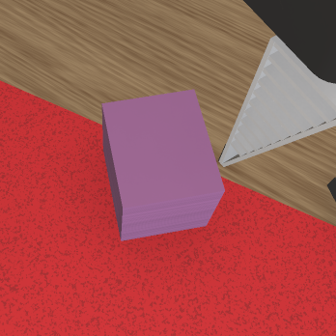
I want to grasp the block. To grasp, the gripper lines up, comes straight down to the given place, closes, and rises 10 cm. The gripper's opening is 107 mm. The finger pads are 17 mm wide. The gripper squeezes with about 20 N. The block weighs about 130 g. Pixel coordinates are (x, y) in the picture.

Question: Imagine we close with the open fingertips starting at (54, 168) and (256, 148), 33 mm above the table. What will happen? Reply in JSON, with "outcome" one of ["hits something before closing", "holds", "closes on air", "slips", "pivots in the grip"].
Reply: {"outcome": "holds"}
